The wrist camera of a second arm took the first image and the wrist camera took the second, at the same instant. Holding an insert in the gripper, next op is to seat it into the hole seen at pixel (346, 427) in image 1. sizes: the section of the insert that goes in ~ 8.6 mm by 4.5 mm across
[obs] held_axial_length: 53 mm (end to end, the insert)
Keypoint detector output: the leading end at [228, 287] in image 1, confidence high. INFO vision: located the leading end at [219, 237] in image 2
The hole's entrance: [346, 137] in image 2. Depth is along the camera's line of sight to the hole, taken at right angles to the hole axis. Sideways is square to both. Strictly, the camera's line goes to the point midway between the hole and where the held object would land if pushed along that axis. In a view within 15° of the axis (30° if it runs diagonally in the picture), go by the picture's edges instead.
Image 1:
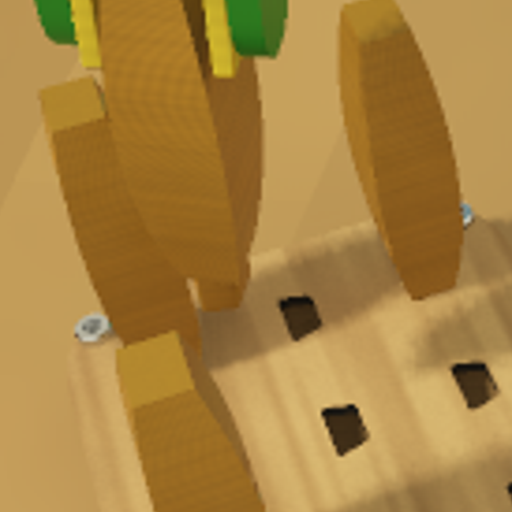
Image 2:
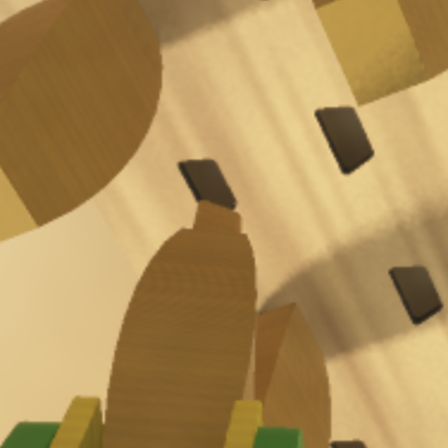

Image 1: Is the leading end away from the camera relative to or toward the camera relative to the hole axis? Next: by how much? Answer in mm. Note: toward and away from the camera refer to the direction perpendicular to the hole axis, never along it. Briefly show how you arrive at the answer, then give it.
Image 1: leading end at [228, 287], hole at [346, 427]
Image 2: leading end at [219, 237], hole at [346, 137]
Let g be the gap along the axis, d the offset away from image 1's camera, and s the offset to the right in image 1
s ≈ -9.1 mm
In image 1 it looks 20.3 mm out along the axis: 0.63 g + 0.78 d + 0.03 s = 20.3
In image 2 it looks 13.6 mm out along the axis: 0.41 g - 0.73 d - 0.55 s = 13.6
Solving: g = 27.9 mm, d = 3.9 mm
Answer: away, 3.9 mm

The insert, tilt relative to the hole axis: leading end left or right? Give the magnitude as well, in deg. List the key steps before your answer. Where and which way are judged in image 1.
Leading end at [228, 287]
30 mm back along its center line: [188, 108]
If it were straight, that would be at [164, 99]
The difference has a component of 20.2 px right
At about 9.59 px/mm, that's 20.2 / 9.59 = 2.1 mm
Its rear end leans asin(2.1 / 30) = 4° that way, so its leading end points left
Answer: left, 4 deg

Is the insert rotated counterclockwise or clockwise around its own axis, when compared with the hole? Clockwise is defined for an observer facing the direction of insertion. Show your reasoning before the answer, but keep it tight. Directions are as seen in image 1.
Across its leading end, its midline runs from [209, 285] to [246, 290]
Matched to the hole, that would run from [209, 292] to [246, 283]
So it's rolled about 29° clockwise
Answer: clockwise
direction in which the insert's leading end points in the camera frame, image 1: [-0.05, 0.58, 0.81]
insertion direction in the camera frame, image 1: [0.04, 0.62, 0.78]
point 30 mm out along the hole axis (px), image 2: [311, 256]
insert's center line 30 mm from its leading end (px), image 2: [186, 411]
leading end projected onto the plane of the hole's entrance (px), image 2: [264, 129]
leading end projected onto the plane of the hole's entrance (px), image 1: [274, 425]
